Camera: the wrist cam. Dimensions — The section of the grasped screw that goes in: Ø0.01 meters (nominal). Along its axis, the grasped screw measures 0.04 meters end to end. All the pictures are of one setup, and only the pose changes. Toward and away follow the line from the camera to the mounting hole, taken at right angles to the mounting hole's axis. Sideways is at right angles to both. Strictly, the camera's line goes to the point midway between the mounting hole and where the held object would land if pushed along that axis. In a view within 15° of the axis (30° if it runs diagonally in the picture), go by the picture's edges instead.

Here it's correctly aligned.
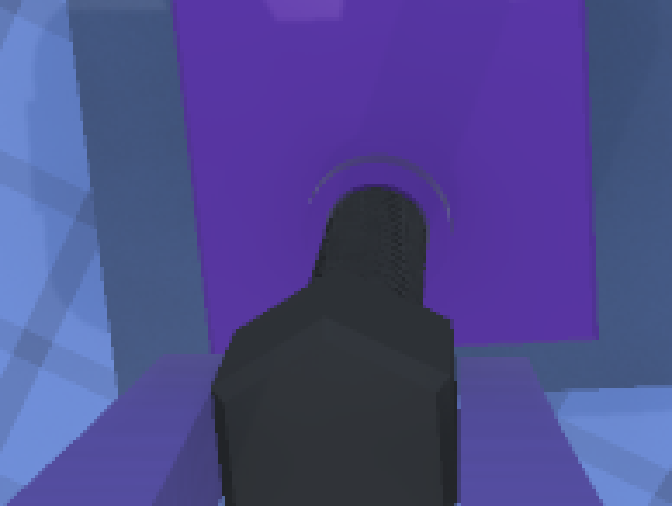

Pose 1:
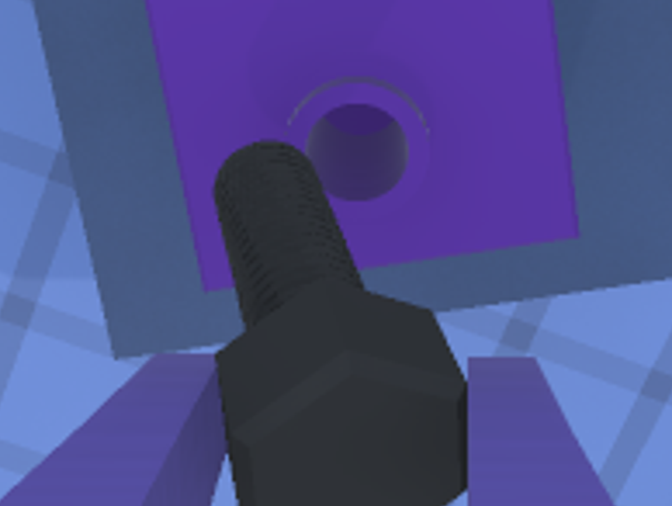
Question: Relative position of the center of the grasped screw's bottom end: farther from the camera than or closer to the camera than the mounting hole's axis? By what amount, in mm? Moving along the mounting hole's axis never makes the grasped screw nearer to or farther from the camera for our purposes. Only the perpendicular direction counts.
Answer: farther, 3 mm
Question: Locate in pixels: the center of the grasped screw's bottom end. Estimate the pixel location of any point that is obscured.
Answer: [264, 185]
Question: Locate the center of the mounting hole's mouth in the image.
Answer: [357, 153]

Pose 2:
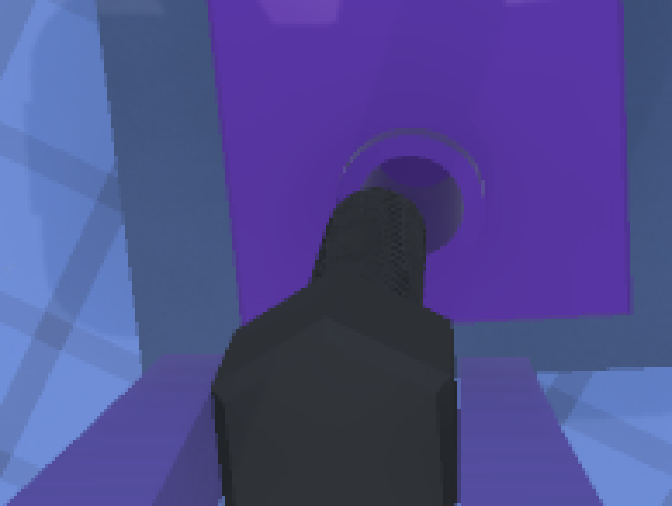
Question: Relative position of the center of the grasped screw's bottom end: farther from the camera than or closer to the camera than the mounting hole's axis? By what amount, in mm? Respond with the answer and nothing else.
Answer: farther, 3 mm
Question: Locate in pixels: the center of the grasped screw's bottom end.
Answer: [376, 234]
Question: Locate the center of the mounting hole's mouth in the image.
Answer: [410, 206]

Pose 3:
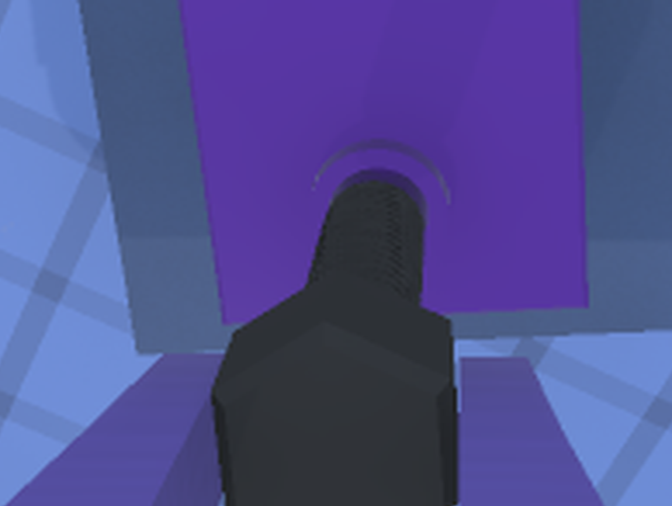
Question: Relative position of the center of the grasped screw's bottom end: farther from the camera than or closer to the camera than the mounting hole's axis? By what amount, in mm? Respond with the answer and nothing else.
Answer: closer, 2 mm
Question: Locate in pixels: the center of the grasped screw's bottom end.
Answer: [374, 227]
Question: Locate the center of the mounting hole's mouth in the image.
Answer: [378, 214]

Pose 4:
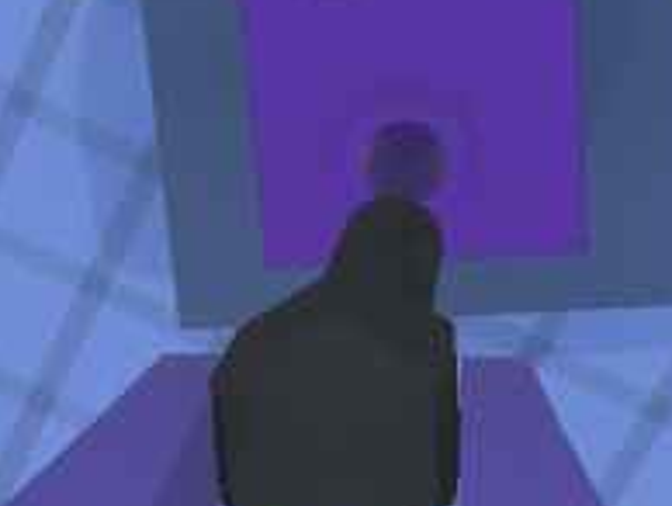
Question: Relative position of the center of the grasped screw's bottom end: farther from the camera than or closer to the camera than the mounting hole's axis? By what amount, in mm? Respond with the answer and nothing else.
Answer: 0 mm
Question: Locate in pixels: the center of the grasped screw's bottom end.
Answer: [393, 241]
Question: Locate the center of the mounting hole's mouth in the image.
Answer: [405, 162]

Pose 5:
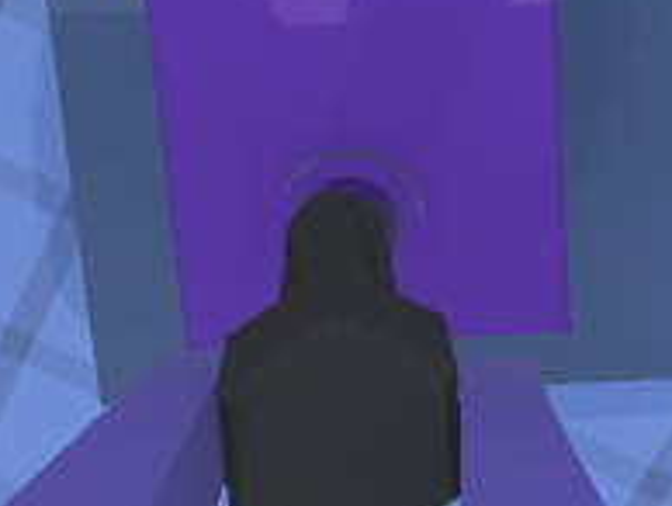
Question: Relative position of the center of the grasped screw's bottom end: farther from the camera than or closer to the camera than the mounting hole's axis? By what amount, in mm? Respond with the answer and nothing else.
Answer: farther, 1 mm
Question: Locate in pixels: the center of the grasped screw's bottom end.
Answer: [336, 238]
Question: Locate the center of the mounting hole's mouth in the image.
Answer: [349, 226]

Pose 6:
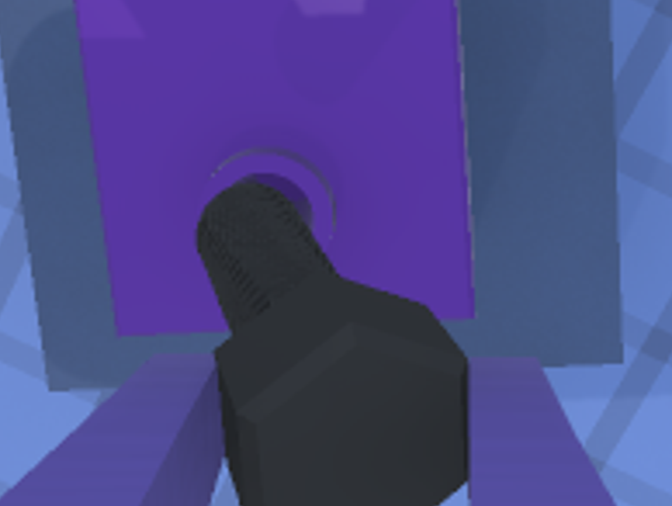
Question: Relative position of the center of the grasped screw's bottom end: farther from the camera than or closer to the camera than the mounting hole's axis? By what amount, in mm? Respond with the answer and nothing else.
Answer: closer, 3 mm
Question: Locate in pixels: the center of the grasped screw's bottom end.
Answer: [246, 229]
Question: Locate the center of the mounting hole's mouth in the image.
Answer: [265, 219]

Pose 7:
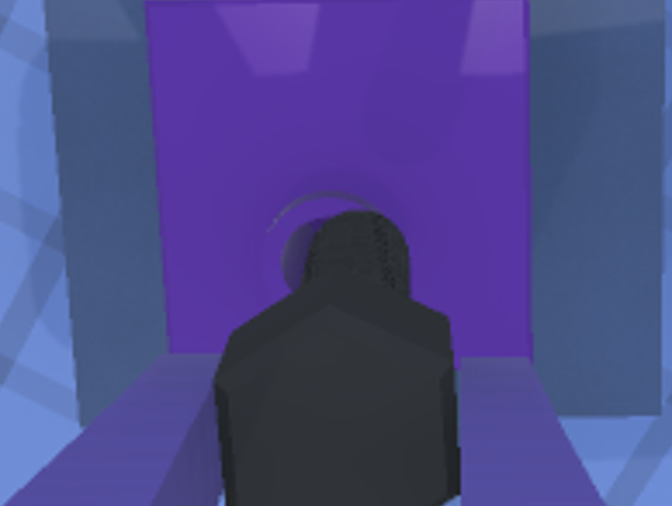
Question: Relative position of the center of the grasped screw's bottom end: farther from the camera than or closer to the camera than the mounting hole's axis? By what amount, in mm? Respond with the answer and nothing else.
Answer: closer, 4 mm
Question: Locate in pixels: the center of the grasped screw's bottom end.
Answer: [359, 256]
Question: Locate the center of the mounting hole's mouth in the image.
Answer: [329, 263]
